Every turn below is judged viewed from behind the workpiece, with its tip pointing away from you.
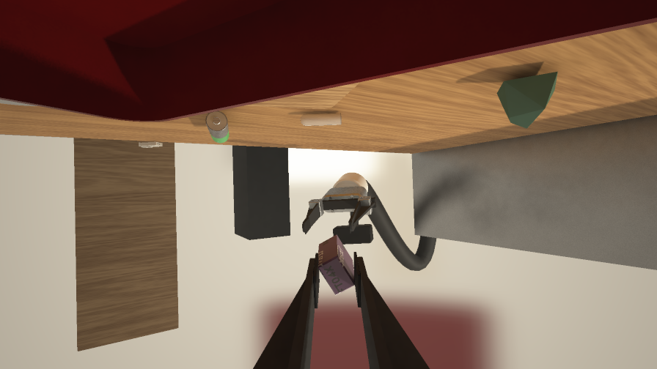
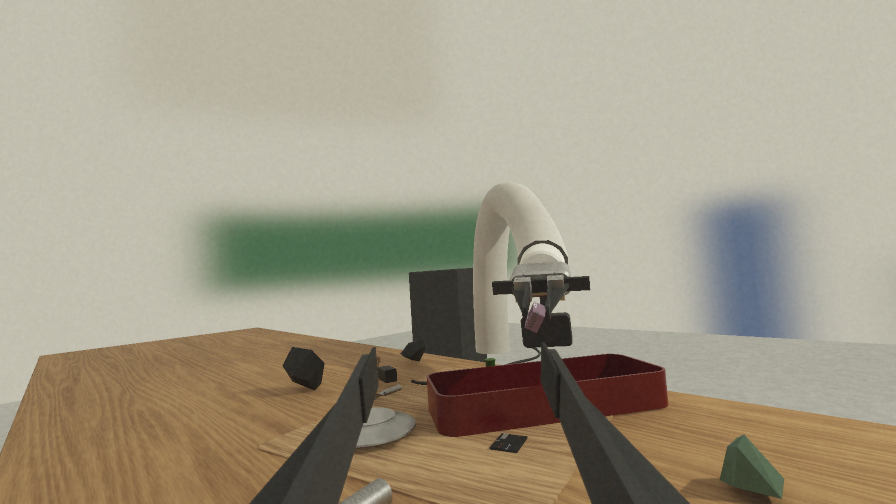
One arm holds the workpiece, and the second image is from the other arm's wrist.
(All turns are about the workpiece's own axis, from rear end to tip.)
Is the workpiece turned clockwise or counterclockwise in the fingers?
counterclockwise
